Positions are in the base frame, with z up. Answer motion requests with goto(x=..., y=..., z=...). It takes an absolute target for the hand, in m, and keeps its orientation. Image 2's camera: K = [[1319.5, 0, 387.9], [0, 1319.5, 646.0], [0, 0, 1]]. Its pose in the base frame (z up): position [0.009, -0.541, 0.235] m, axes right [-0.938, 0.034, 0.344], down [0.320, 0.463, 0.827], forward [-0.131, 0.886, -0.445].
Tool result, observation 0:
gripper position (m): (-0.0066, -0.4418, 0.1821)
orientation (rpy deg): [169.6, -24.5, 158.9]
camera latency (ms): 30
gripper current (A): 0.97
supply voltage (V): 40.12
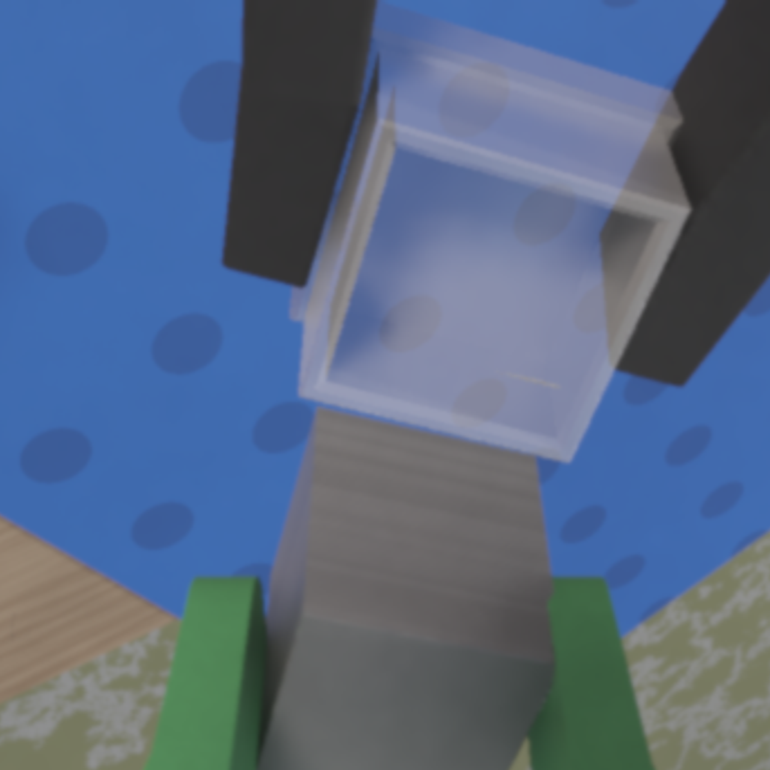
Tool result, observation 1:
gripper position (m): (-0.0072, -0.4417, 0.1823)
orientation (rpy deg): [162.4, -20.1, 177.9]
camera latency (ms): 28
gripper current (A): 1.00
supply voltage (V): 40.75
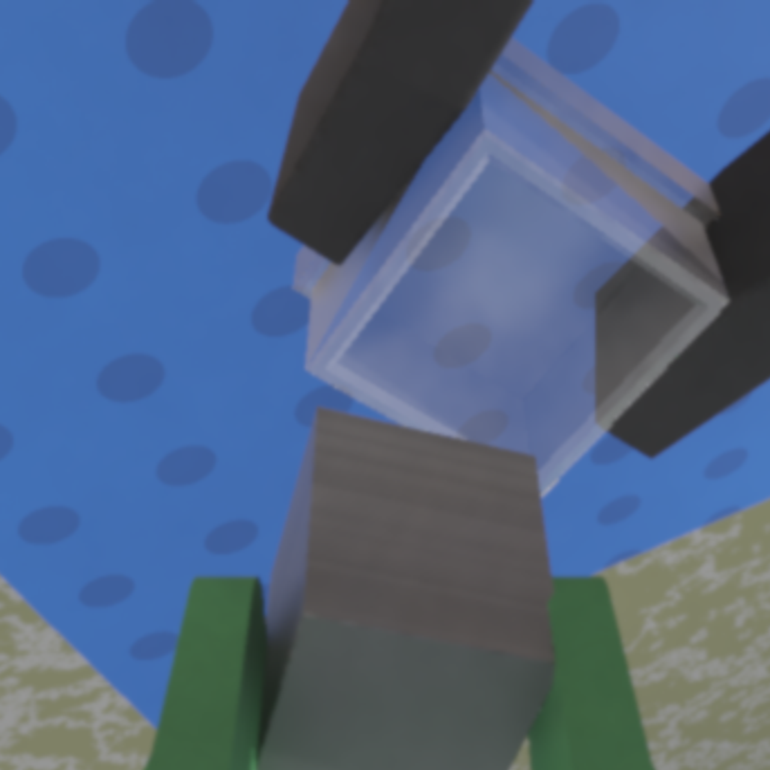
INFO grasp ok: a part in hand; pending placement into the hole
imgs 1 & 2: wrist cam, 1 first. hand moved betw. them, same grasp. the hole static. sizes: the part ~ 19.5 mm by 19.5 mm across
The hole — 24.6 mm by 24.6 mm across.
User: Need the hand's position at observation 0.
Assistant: (-0.0066, -0.4418, 0.1821)
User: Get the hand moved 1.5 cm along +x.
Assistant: goto(x=0.0078, y=-0.4417, z=0.1823)
